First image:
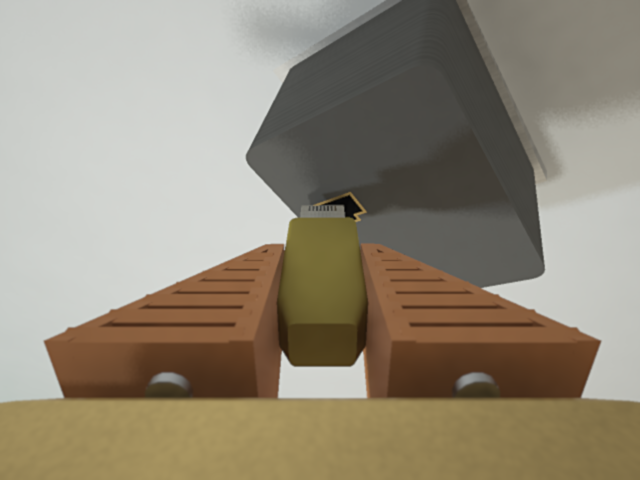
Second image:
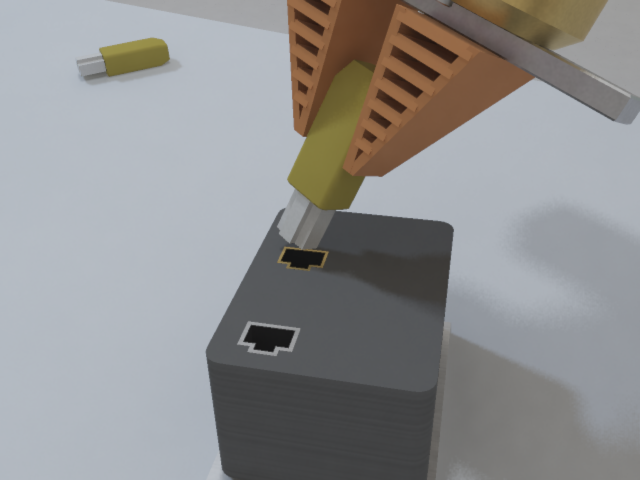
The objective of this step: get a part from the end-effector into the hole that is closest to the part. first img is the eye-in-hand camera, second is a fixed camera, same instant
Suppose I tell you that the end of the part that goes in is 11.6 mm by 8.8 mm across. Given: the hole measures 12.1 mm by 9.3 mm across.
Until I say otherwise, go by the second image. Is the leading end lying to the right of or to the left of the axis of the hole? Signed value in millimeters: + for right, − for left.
-1.8

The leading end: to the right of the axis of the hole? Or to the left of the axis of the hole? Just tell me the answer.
left
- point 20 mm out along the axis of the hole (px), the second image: [301, 197]

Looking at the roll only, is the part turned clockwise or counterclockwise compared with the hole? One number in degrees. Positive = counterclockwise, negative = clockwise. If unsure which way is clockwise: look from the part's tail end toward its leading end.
-33

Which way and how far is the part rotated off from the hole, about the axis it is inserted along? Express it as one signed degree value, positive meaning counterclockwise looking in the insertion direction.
-33°
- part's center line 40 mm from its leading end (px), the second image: [355, 117]
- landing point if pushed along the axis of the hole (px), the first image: [325, 204]
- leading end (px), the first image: [322, 216]
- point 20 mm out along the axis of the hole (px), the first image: [323, 264]
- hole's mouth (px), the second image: [303, 257]
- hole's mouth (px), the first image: [338, 208]
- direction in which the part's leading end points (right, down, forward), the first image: [0.00, -0.46, 0.89]

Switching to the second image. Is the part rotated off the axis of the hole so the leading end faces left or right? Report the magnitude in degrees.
left, 26°

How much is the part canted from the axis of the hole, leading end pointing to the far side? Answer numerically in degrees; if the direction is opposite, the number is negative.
-6

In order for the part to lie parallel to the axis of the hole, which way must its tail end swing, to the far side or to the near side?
near side
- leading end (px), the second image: [296, 238]
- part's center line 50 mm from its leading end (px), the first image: [322, 331]

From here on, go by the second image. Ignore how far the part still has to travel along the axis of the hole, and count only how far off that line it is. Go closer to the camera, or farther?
Closer.

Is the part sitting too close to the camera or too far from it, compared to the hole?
Too far
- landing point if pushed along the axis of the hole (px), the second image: [296, 250]

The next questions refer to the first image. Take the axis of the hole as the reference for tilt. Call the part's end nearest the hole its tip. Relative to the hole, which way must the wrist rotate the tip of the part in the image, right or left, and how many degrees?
Right, 7 degrees

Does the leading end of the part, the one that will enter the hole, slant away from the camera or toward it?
away

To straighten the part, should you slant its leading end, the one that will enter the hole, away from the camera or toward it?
toward
